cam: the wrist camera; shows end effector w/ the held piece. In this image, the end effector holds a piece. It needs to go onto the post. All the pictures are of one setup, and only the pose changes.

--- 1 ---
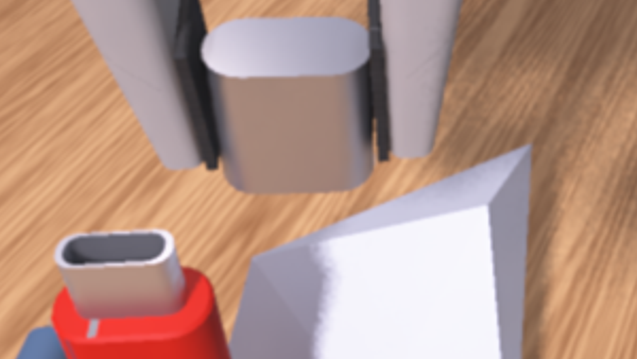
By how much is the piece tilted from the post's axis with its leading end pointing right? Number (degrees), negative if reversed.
-1
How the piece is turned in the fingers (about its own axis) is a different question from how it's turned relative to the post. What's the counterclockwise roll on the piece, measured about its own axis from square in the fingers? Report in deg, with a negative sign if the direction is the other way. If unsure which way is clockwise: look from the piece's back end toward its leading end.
0
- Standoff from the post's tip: 5.3 mm

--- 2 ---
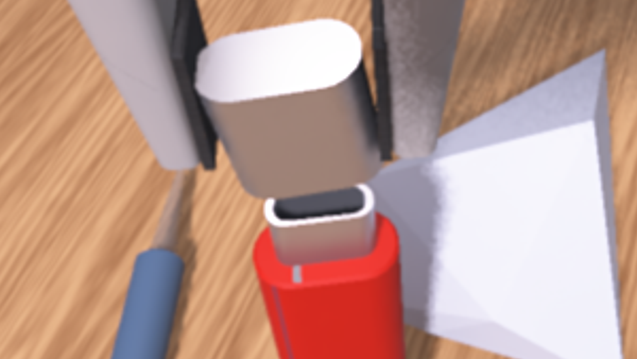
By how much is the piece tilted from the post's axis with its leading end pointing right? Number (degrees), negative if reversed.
6
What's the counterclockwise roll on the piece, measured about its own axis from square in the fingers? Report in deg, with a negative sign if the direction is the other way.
3
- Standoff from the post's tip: 11.1 mm

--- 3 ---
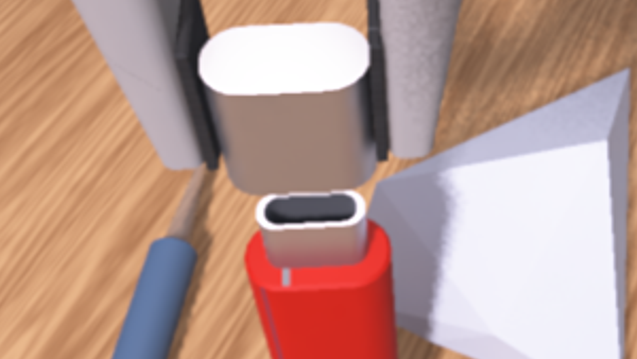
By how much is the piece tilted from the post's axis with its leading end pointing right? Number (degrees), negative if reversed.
0
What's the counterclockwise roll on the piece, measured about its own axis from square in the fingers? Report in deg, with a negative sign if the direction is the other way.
0
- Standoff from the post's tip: 11.8 mm

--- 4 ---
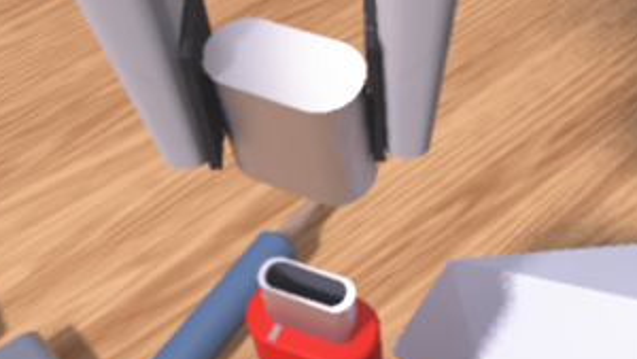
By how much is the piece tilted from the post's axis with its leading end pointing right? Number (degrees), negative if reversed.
2
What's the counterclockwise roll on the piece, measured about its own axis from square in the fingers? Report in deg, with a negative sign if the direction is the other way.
-26
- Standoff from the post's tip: 27.7 mm

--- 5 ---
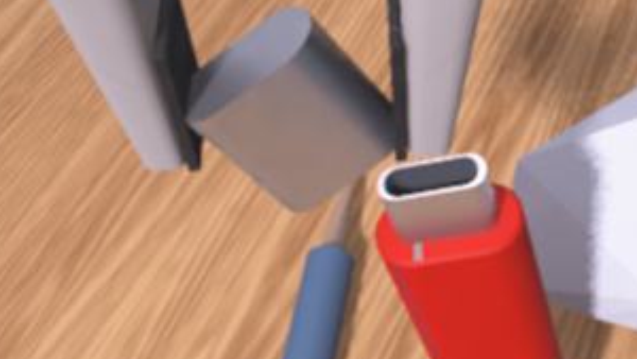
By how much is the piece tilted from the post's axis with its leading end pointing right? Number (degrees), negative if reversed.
17
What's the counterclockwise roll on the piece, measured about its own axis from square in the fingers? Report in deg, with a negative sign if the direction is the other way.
15
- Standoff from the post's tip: 7.8 mm

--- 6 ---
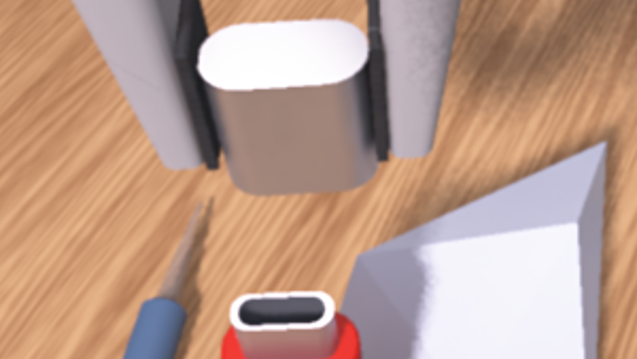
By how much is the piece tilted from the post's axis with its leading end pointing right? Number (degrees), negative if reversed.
1
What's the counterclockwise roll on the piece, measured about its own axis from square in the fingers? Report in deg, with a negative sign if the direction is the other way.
0
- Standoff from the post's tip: 29.1 mm

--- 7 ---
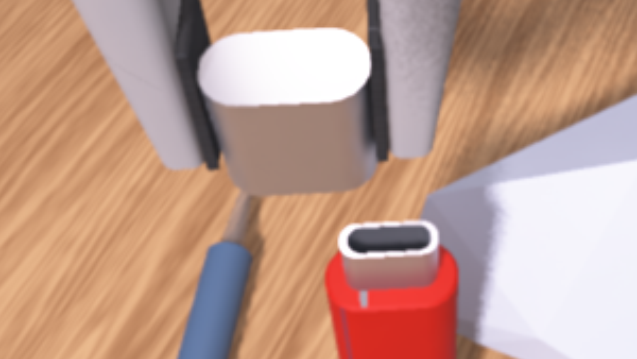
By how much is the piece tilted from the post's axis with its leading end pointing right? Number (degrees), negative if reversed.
0
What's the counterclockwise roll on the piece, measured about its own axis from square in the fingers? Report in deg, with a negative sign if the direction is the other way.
0
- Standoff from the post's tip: 27.7 mm

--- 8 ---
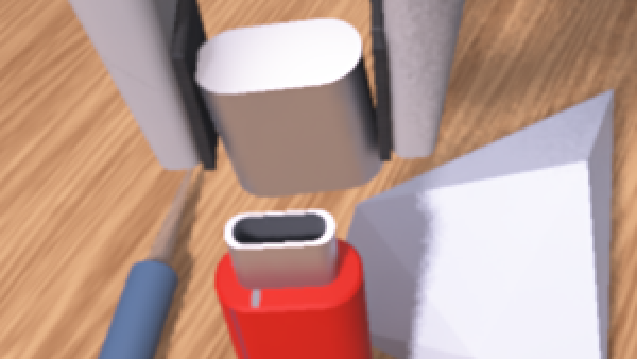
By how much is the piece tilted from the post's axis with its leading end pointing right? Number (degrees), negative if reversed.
6
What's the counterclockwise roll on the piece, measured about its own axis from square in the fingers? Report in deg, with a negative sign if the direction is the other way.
0
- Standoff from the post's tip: 11.9 mm
